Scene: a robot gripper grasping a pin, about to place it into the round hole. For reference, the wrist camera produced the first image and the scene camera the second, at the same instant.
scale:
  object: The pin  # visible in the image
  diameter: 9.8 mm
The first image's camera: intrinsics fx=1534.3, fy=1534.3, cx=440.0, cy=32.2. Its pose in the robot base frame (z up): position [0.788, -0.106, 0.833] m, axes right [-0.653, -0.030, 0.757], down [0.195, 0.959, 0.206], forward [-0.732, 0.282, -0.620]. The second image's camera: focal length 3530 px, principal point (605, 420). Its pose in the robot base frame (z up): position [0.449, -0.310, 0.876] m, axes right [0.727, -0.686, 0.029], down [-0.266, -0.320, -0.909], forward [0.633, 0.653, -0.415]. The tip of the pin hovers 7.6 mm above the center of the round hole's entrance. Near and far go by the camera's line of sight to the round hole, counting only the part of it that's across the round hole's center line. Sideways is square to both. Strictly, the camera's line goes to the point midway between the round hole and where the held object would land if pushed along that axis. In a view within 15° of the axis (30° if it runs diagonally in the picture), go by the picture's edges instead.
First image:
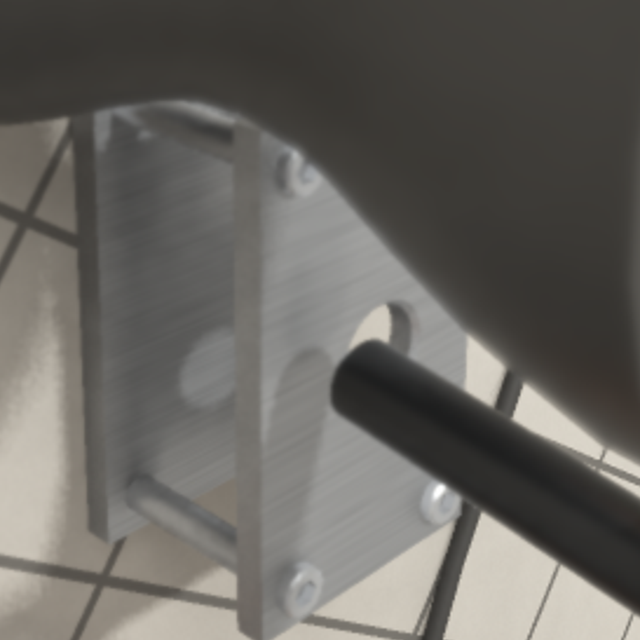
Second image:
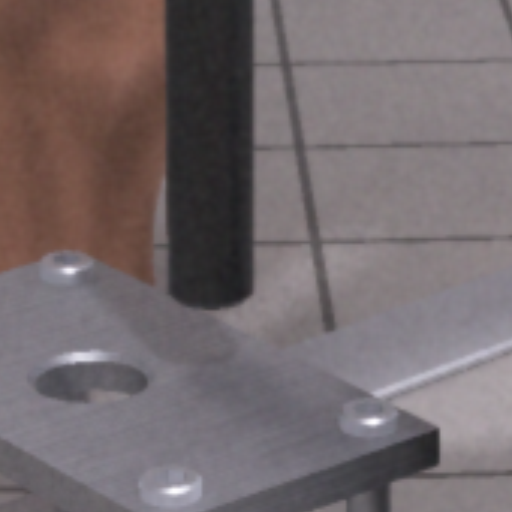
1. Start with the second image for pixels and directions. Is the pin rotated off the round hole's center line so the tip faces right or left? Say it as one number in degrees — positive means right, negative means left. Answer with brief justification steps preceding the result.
Tip at (211, 299)
30 mm back along its center line: (209, 37)
If it were straight, that would be at (206, 44)
The difference has a component of 4.1 px right
At about 9.23 px/mm, that's 4.1 / 9.23 = 0.4 mm
Its tail end leans asin(0.4 / 30) = 1° that way, so its tip points left
=> -1
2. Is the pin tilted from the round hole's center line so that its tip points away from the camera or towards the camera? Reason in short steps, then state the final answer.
If it were straight, the pin would be seen about 67° from end-on
It's seen about 73° from end-on
Its tail end leans 73 - 67 = 6° away from the camera, so its tip points towards the camera
=> towards
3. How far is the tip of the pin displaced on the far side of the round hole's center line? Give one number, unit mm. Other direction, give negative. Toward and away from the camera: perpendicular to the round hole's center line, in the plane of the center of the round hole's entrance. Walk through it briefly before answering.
The second image: tip at (211, 299), round hole at (91, 376)
The first image: tip at (356, 374), round hole at (383, 353)
Let g be the gap along the axis, d the offset away from the second image's camera, and s the offset to the right in the second image
s ≈ 13.5 mm
In the second image it looks 8.2 mm out along the axis: 0.91 g + 0.4 d - 0.01 s = 8.2
In the first image it looks 3.5 mm across the axis (down is positive): 1.0 d = 3.5
Solving: g = 7.6 mm, d = 3.5 mm
=> 3.5
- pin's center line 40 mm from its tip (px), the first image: (625, 546)
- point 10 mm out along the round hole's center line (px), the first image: (443, 380)
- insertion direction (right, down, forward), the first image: [-0.76, -0.21, 0.62]
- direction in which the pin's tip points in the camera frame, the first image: [-0.71, -0.28, 0.65]
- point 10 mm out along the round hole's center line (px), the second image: (88, 293)
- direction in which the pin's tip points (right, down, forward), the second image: [-0.03, 0.95, 0.32]
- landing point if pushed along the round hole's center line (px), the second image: (212, 361)
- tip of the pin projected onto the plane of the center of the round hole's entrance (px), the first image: (310, 352)
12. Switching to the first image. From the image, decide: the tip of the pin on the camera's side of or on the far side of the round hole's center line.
camera's side
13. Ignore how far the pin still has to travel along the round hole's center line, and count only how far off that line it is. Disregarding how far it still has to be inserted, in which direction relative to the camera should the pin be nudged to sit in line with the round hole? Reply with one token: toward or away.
away
